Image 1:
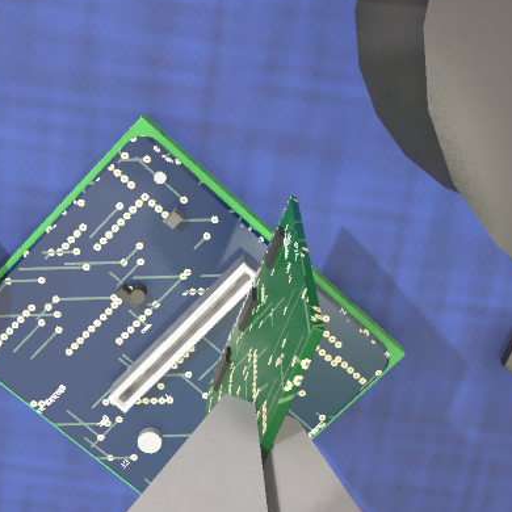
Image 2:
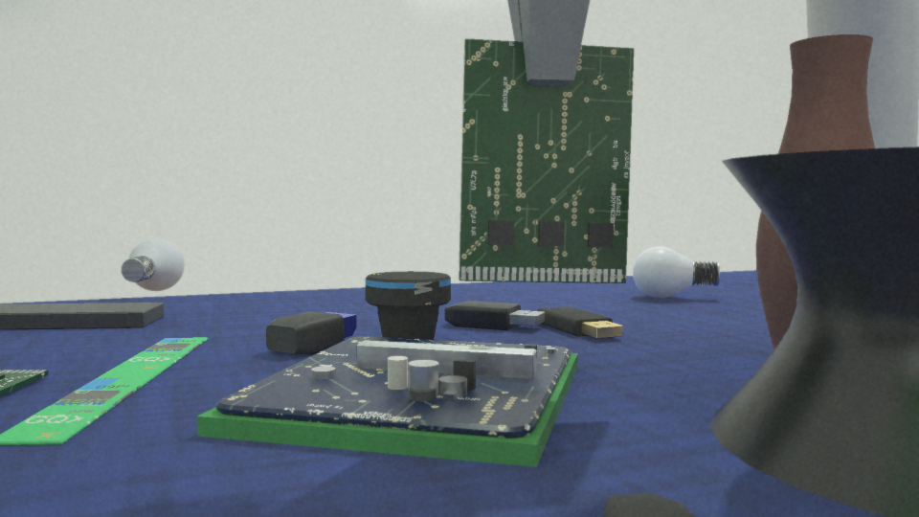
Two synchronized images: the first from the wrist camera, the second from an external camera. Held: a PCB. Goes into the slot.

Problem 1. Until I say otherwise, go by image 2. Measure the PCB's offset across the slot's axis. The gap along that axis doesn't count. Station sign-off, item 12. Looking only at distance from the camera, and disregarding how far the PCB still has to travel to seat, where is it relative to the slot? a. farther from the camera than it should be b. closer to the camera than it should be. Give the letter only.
b
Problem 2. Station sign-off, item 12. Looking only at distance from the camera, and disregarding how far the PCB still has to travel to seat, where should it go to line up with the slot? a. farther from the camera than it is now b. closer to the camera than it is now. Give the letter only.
a
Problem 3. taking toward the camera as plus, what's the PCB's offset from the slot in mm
+3.1 mm
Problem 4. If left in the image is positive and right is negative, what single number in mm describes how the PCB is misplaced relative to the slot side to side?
-27.4 mm
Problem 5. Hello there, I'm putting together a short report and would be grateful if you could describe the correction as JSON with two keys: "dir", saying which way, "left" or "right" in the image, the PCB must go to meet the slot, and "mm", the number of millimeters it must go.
{"dir": "left", "mm": 27.4}
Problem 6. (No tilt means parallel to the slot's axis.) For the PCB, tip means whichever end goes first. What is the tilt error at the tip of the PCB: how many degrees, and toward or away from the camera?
2.3° toward the camera
